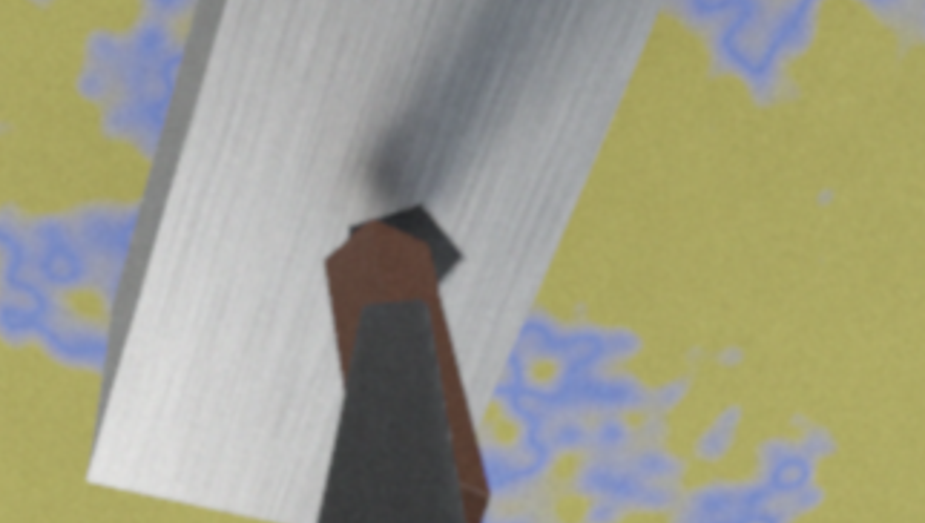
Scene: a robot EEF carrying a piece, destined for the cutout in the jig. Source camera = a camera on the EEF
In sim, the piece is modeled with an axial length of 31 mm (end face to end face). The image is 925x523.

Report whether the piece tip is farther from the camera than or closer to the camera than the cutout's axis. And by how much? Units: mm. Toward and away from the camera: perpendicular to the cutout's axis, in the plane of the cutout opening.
Closer, 3 mm
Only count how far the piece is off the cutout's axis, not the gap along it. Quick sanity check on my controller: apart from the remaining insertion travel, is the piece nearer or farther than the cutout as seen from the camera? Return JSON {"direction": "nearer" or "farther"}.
{"direction": "nearer"}
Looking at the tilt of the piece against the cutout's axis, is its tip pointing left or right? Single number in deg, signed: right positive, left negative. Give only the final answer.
-3
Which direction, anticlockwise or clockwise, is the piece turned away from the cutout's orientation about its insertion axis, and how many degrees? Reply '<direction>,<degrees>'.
anticlockwise,24
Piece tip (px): (376, 265)
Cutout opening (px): (401, 258)
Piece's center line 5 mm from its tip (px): (383, 299)
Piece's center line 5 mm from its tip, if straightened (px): (380, 299)
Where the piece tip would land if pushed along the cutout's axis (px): (373, 233)
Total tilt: 3°
